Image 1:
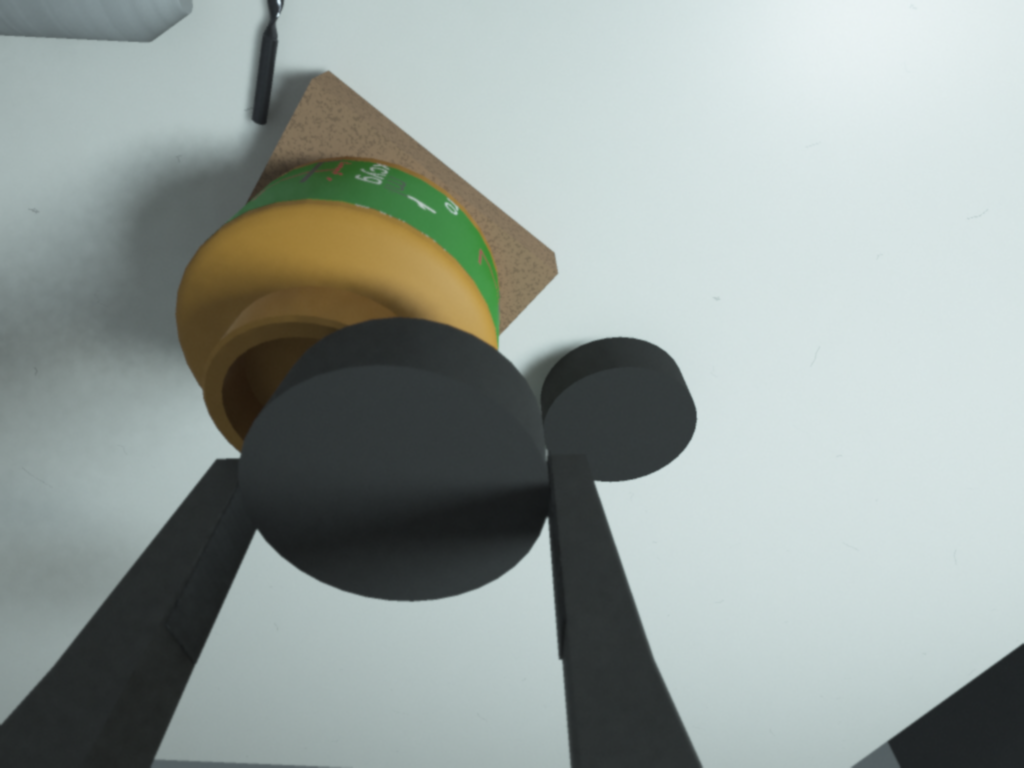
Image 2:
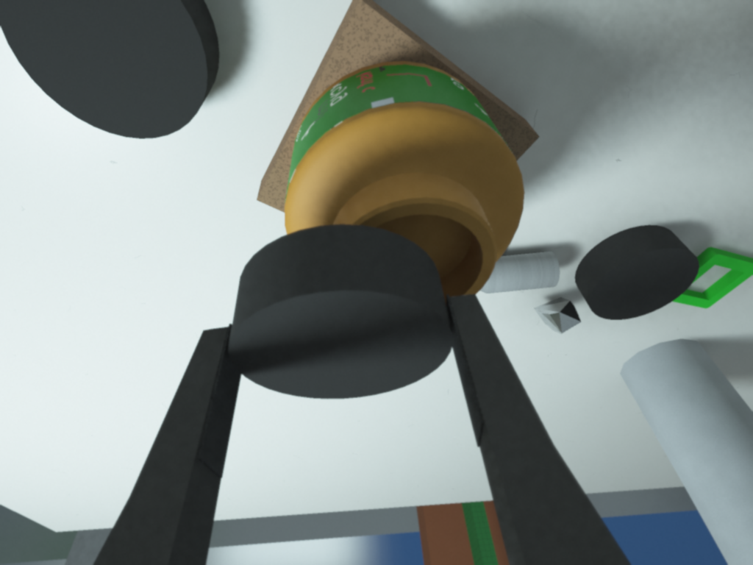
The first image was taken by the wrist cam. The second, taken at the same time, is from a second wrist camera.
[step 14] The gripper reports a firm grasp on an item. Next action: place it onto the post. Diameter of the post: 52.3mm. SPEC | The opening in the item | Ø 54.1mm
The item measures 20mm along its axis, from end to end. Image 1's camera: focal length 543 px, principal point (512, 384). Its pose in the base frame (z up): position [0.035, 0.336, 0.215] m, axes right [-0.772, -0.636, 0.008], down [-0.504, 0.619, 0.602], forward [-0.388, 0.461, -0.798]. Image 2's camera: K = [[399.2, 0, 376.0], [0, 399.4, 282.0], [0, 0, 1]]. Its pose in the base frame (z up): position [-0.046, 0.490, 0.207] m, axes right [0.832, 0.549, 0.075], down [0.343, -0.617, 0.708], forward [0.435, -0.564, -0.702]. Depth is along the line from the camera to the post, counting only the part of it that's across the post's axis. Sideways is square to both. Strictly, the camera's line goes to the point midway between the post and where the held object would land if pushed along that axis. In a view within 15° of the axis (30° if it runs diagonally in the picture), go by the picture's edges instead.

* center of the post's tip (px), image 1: (318, 415)
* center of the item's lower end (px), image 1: (412, 437)
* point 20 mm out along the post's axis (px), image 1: (291, 478)
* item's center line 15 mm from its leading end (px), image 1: (401, 481)
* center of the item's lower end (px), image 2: (341, 295)
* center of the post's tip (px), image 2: (414, 271)
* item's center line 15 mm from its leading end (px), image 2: (343, 339)
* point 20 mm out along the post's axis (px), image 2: (424, 320)
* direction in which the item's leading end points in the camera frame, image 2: [-0.08, -0.79, 0.61]
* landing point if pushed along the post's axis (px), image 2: (341, 278)
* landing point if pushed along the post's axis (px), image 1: (416, 417)

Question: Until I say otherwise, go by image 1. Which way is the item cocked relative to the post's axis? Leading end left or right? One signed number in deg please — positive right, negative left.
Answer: +2

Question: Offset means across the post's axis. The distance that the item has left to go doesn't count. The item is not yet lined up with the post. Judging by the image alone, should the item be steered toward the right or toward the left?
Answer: Toward the left

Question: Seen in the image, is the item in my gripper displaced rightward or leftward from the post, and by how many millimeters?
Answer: Rightward, 21 mm

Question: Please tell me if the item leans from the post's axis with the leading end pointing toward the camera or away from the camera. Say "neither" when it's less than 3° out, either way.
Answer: away

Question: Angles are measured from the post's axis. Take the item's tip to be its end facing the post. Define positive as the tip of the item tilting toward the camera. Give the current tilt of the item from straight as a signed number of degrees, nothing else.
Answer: -6
